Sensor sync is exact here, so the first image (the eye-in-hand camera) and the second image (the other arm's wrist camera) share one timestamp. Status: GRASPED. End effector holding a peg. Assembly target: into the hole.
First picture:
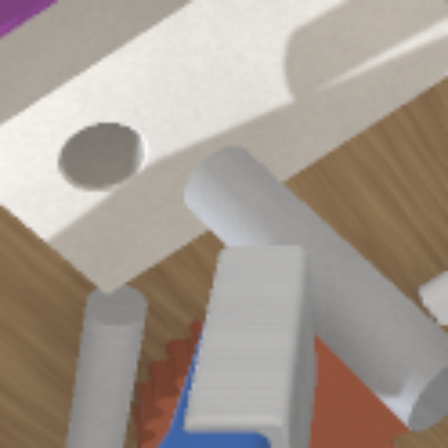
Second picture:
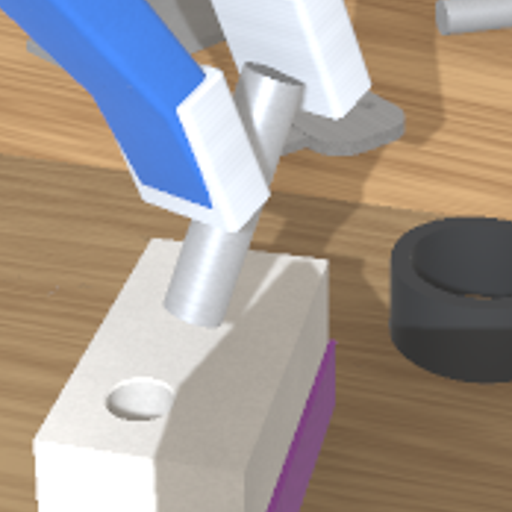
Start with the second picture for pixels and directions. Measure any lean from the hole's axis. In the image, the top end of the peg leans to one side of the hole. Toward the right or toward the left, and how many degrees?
Toward the right, 20°
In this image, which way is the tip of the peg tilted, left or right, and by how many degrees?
Left, 20 degrees
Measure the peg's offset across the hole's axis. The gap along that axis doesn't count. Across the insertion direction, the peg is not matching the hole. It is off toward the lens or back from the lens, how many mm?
Back from the lens, 9 mm.
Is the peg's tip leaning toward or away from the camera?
It's leaning toward the camera.
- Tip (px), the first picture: x=218, y=179
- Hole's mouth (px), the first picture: x=104, y=157
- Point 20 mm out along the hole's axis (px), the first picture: x=130, y=268
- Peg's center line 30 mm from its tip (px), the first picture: x=380, y=334
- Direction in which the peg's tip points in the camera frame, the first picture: [-0.68, -0.51, 0.53]
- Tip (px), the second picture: x=192, y=313
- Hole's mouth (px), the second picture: x=140, y=399
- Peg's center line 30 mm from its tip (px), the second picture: x=254, y=134
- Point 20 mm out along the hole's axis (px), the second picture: x=135, y=285
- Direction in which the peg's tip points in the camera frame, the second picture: [-0.31, 0.94, 0.13]
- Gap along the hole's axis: 9 mm
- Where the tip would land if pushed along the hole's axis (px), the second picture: x=193, y=362
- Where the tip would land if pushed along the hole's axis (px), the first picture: x=202, y=134
